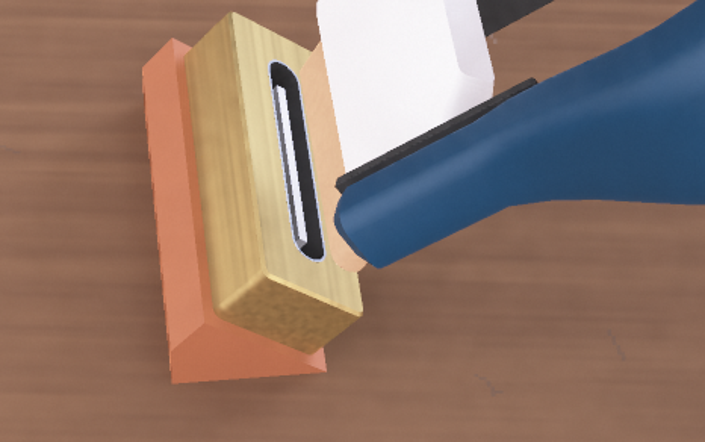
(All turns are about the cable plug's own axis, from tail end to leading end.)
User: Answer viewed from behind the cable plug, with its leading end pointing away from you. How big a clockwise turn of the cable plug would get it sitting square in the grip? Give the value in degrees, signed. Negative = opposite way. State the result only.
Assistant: 21
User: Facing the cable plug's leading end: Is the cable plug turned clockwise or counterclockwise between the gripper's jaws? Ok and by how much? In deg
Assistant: 21° clockwise
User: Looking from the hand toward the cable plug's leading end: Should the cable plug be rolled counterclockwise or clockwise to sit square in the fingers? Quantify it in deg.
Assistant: 21° clockwise
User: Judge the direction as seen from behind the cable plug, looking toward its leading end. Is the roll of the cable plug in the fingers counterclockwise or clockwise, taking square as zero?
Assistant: counterclockwise
